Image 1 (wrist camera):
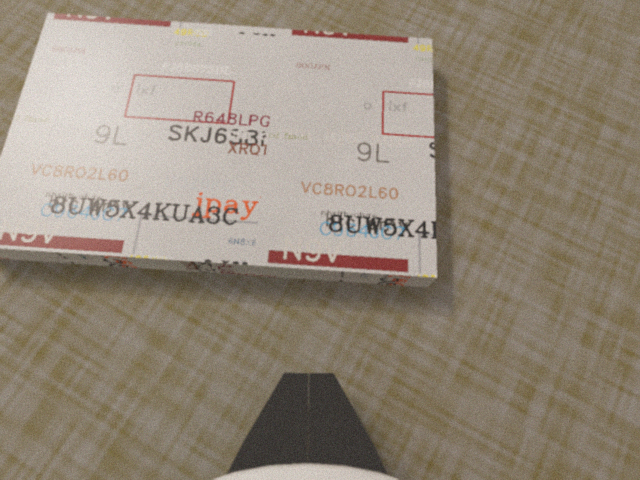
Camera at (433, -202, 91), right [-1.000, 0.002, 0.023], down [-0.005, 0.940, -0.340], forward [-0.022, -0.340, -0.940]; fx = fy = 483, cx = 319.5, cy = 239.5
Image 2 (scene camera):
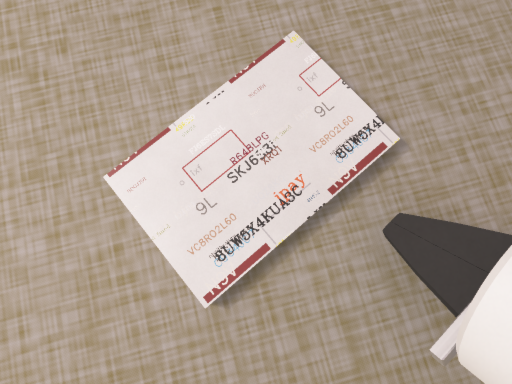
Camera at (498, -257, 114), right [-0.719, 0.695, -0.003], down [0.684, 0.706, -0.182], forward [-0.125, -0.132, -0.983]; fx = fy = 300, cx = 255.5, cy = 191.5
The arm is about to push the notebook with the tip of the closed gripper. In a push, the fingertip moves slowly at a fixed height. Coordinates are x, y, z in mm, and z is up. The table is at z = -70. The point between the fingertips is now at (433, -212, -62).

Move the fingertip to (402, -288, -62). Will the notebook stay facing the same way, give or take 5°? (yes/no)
no

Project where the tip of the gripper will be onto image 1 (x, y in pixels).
(396, 160)

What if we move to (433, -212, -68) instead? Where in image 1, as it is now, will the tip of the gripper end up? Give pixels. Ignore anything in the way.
(308, 381)
